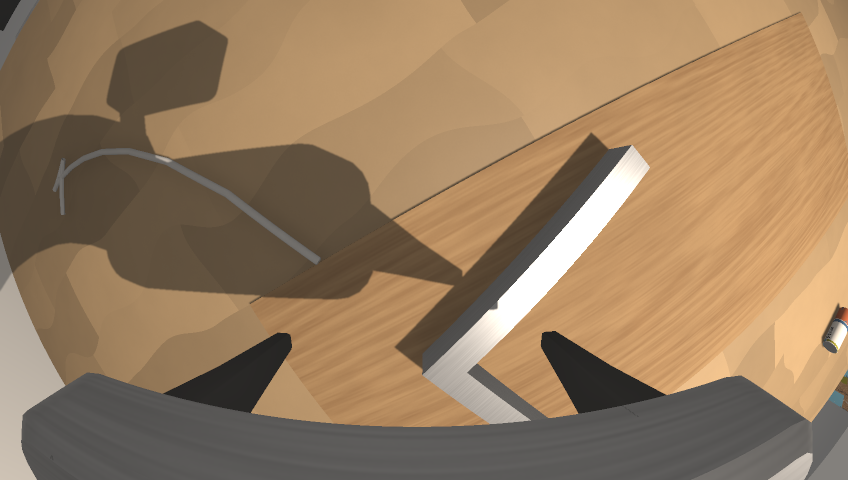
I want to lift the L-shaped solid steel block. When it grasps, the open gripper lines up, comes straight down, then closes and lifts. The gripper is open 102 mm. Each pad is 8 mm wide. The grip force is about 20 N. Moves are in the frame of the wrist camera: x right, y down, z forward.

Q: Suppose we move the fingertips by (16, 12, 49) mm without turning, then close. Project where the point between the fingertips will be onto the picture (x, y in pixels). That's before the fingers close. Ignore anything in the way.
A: (447, 338)

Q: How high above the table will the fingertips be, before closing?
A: 7 mm

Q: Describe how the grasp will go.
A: It swings in the fingers, since they grip too far from its center of mass.
